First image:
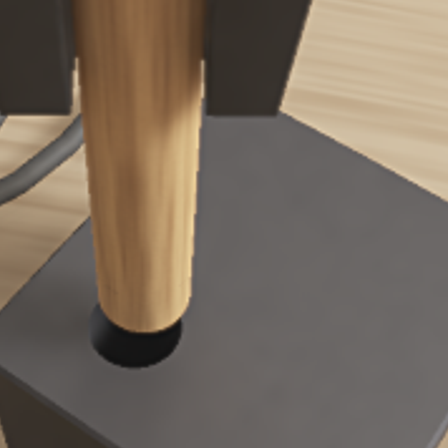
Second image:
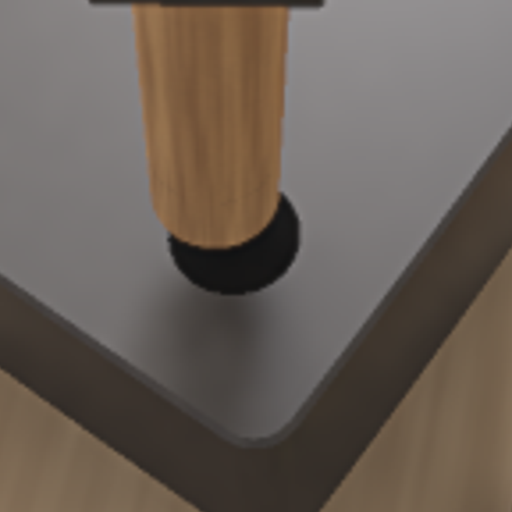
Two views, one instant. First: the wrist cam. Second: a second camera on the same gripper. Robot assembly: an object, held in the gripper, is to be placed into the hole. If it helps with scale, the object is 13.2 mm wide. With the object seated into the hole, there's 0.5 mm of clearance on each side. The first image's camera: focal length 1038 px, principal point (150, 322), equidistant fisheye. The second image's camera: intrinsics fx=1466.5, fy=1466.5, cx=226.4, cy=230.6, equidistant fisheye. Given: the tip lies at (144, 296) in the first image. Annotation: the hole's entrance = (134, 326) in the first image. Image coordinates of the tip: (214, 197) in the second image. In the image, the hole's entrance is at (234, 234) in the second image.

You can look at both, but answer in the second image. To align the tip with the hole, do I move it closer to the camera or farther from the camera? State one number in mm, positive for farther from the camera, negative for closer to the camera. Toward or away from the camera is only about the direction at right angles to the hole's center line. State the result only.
-2

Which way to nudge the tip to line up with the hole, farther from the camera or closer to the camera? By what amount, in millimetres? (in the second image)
closer, 2 mm

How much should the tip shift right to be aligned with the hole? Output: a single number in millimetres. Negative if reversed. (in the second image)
1

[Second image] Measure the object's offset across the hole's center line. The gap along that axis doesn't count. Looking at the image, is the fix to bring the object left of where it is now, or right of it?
The fix is to bring it right.

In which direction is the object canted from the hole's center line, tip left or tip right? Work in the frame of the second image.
left

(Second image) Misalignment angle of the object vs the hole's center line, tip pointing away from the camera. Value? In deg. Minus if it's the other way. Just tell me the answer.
1
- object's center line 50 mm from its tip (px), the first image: (139, 65)
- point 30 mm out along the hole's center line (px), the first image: (131, 203)
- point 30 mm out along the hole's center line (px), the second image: (213, 77)
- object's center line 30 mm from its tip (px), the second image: (211, 27)
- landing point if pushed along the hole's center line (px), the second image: (218, 223)
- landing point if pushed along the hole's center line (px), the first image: (144, 317)
